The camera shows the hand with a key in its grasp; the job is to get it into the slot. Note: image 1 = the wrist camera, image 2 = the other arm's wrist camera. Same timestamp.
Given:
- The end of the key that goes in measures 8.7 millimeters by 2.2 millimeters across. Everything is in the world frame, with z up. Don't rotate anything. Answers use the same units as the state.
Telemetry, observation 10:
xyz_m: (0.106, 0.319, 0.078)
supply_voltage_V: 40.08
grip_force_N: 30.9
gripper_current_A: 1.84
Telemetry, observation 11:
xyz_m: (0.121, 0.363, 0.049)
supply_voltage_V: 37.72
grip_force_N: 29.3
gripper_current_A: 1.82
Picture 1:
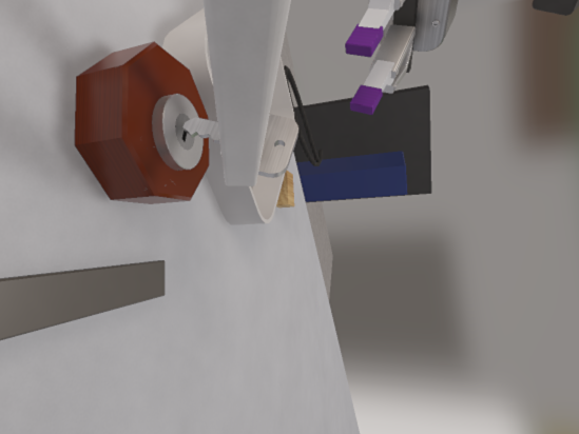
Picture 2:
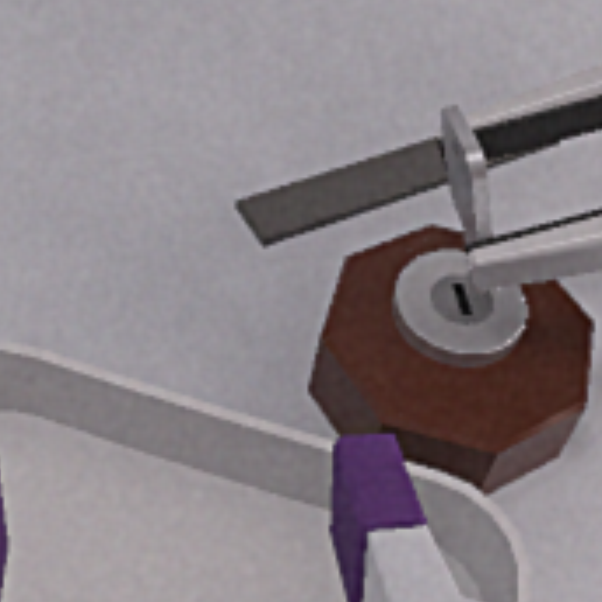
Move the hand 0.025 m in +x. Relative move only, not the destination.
(0.025, 0.000, 0.000)

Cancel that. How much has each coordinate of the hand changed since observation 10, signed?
(0.015, 0.044, -0.029)
